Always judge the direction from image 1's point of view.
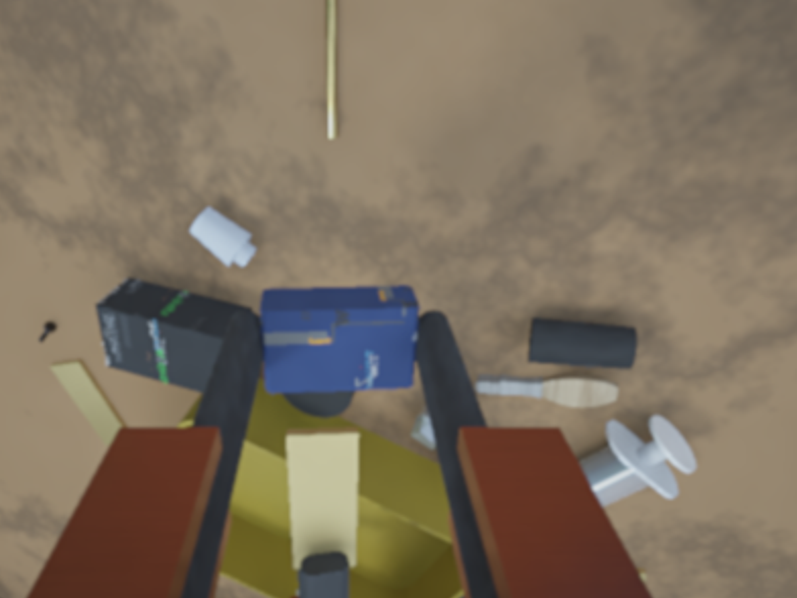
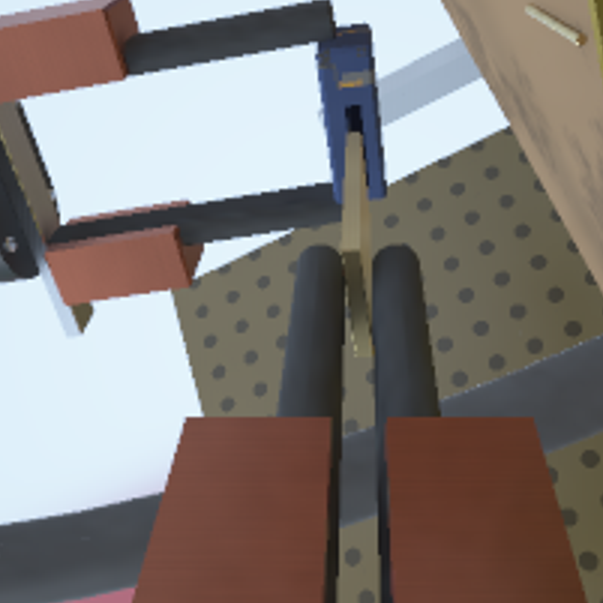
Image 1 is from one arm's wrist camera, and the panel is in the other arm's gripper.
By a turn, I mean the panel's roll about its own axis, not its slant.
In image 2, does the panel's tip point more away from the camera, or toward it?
away
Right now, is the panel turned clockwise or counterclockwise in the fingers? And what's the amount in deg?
6 degrees clockwise
